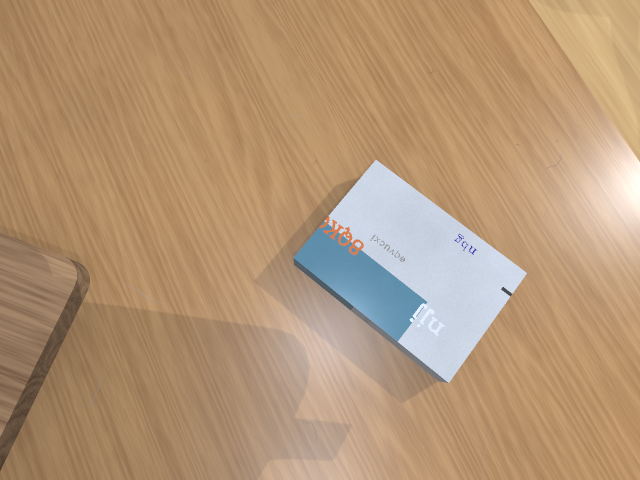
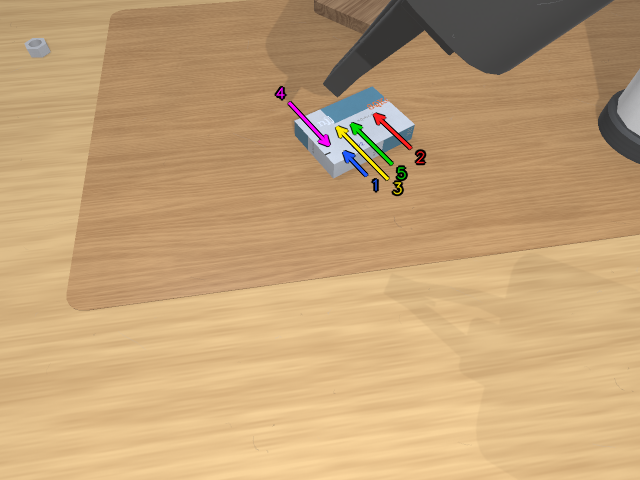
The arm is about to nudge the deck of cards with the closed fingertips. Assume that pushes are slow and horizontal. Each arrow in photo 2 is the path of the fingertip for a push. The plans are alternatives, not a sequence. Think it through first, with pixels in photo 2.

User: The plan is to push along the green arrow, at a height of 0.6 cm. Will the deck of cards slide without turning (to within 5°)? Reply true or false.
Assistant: Center of mass: (353, 130)
Path: (391, 163) to (352, 124)
Looking along the push, its line passes 0.5 cm right of the center of mass.
Pushing on the right turns it counterclockwise.
Answer: false

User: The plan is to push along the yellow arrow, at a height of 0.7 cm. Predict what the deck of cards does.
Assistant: Center of mass: (353, 130)
Path: (387, 178) to (337, 128)
Looking along the push, its line passes 0.9 cm left of the center of mass.
Pushing on the left turns it clockwise.
Answer: It slides, and turns clockwise by about 20° (seen from above).

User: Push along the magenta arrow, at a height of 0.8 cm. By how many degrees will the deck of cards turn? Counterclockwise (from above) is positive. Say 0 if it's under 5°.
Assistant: Center of mass: (353, 130)
Path: (289, 103) to (328, 144)
Looking along the push, its line passes 2.9 cm right of the center of mass.
Pushing on the right turns it counterclockwise.
Answer: 41

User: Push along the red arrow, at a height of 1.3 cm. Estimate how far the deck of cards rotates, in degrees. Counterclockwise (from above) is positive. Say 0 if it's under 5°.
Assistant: Center of mass: (353, 130)
Path: (410, 147) to (375, 115)
Looking along the push, its line passes 2.5 cm right of the center of mass.
Pushing on the right turns it counterclockwise.
Answer: 33
